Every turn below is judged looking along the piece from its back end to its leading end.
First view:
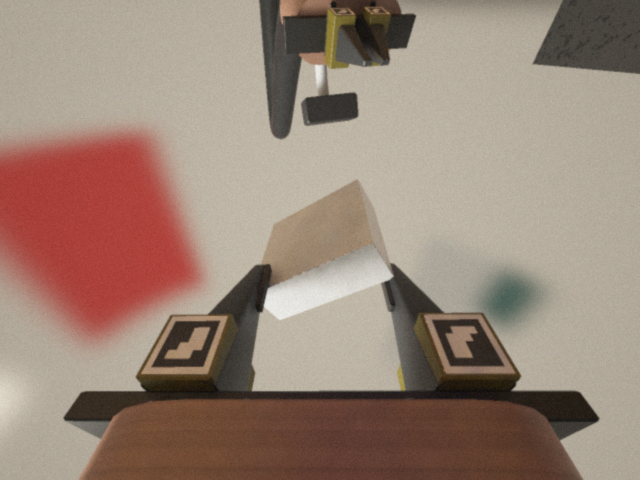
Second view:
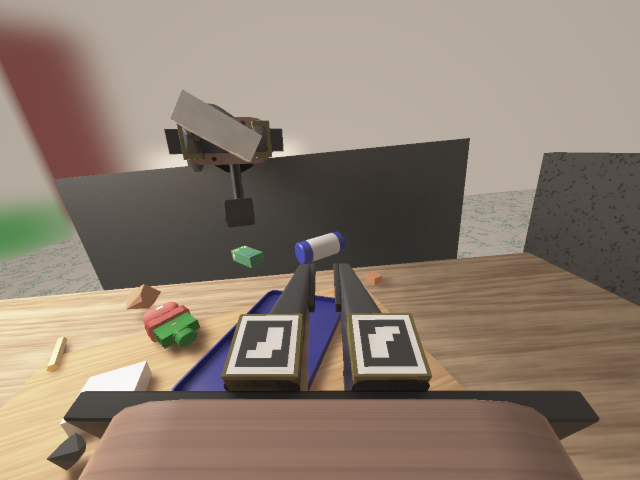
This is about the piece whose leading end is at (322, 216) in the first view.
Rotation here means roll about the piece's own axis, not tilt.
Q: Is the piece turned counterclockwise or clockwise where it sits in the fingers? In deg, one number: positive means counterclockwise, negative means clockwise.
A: +30.6
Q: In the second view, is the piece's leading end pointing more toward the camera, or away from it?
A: toward
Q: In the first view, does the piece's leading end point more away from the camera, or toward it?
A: away
